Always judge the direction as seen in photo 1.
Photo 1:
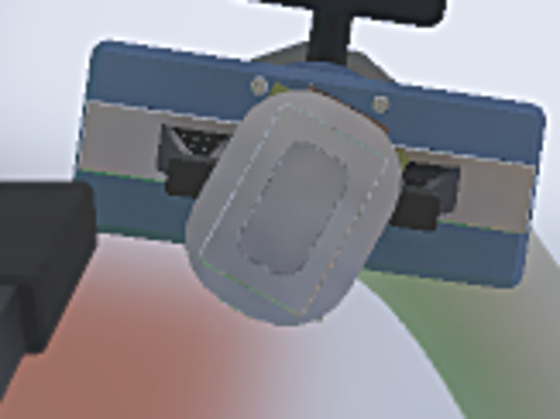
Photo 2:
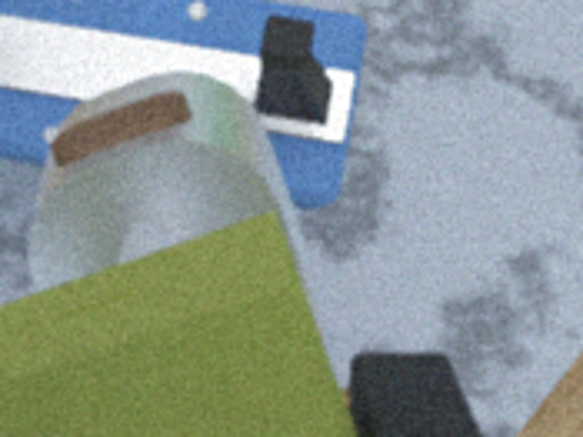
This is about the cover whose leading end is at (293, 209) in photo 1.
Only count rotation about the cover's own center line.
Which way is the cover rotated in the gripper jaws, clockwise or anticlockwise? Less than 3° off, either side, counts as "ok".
Clockwise
